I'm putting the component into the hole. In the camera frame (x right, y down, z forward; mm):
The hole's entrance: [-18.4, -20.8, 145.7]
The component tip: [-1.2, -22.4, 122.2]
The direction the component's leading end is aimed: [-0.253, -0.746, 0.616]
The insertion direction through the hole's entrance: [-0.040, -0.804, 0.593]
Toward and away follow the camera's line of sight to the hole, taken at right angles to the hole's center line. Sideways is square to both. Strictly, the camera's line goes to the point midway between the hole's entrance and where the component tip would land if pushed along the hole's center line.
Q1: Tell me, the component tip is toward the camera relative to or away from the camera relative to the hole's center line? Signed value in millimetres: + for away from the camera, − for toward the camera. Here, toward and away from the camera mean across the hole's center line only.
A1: -20.9
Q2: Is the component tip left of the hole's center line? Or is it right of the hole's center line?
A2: right
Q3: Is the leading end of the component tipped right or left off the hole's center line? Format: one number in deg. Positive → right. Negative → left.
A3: -12
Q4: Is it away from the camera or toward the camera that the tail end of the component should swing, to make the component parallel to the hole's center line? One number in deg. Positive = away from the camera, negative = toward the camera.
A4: +4
